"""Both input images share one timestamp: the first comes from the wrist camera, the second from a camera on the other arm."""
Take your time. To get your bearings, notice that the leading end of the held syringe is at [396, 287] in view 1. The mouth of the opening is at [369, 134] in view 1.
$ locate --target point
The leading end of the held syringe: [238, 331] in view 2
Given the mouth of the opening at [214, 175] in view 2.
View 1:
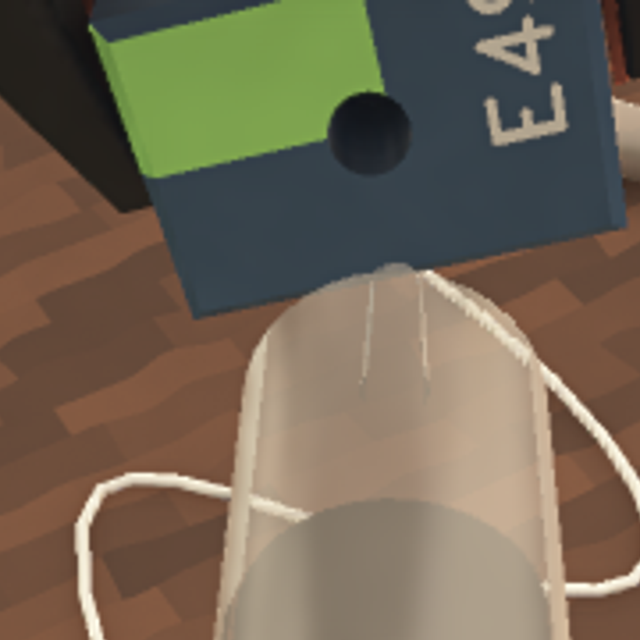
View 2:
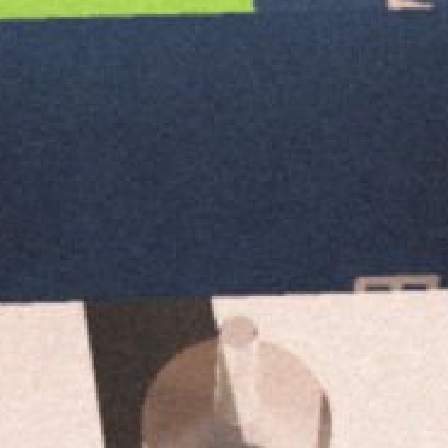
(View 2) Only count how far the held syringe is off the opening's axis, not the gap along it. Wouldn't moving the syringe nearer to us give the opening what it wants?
Yes
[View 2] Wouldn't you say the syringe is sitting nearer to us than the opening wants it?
No
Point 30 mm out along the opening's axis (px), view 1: [363, 313]
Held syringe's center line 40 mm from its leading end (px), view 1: [392, 616]
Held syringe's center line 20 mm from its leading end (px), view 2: [237, 430]
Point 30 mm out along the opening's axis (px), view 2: [215, 361]
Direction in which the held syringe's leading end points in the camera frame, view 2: [-0.01, -0.77, -0.64]
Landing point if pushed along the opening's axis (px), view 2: [240, 168]
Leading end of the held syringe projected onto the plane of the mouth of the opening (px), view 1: [398, 136]
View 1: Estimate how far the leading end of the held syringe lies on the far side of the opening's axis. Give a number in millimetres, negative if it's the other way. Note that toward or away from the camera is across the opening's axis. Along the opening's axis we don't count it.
0.1
